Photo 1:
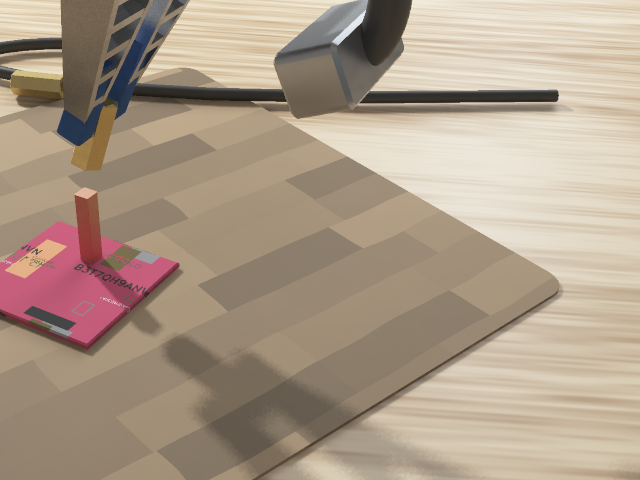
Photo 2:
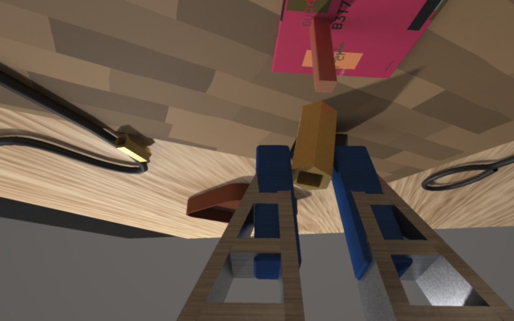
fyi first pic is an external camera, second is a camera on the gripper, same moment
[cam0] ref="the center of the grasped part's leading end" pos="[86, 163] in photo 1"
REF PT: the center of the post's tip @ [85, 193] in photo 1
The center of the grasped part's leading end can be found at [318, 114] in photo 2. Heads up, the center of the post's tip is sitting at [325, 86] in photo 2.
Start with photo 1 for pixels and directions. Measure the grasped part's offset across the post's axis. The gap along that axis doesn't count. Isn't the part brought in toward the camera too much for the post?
No
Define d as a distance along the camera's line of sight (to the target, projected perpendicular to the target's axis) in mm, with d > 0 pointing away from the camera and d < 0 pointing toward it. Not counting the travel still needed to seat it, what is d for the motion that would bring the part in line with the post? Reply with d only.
-3.3
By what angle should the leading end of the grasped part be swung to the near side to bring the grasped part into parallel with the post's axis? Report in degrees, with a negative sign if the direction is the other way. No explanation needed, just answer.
-2
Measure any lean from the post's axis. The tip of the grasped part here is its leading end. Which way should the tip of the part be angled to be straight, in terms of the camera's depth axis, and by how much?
Away from the camera, 2°
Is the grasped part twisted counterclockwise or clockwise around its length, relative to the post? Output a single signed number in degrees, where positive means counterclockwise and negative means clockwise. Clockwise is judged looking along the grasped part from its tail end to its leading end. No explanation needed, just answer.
4
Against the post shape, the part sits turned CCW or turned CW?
CCW
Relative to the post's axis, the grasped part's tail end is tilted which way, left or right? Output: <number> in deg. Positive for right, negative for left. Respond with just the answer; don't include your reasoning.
17
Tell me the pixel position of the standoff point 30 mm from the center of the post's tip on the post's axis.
[79, 122]
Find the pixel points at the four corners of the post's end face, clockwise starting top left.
[73, 194], [84, 187], [97, 191], [87, 199]
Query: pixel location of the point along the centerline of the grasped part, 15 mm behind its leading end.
[95, 128]
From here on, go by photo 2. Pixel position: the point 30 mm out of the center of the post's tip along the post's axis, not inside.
[334, 165]
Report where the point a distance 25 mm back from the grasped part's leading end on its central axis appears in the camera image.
[310, 175]
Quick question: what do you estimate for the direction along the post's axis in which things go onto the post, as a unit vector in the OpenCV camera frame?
[0.01, -0.92, 0.39]
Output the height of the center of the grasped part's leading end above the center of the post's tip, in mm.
10.9 mm
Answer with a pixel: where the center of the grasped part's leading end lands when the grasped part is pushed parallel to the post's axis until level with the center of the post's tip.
[315, 88]
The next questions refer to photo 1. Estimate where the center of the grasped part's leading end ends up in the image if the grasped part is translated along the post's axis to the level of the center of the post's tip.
[88, 188]
